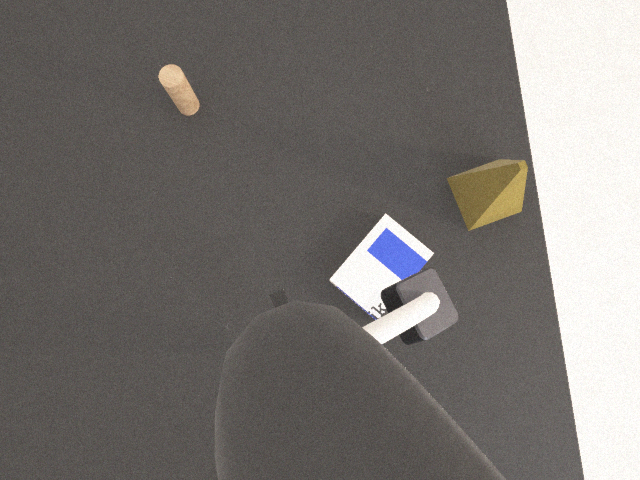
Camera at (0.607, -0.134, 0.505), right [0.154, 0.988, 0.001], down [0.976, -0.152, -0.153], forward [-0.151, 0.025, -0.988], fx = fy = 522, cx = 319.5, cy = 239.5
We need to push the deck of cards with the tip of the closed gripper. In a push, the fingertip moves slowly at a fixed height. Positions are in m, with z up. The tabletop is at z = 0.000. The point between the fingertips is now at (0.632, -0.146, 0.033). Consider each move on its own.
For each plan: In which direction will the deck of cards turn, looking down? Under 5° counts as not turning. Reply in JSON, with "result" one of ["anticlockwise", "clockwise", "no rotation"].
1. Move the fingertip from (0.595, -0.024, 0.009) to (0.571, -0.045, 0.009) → {"result": "anticlockwise"}
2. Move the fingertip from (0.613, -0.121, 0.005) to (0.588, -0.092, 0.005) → {"result": "no rotation"}
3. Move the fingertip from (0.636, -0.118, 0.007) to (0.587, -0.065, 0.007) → {"result": "anticlockwise"}
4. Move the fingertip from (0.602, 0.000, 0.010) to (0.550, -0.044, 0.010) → {"result": "anticlockwise"}
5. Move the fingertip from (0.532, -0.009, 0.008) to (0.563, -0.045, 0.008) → {"result": "clockwise"}
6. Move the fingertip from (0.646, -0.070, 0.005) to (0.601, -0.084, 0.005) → {"result": "clockwise"}
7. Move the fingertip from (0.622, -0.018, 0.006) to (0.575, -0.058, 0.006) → {"result": "no rotation"}
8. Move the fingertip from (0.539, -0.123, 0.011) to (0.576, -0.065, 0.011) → {"result": "anticlockwise"}
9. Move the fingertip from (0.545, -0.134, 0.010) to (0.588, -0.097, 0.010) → {"result": "anticlockwise"}
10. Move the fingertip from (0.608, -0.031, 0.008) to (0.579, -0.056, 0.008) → {"result": "no rotation"}
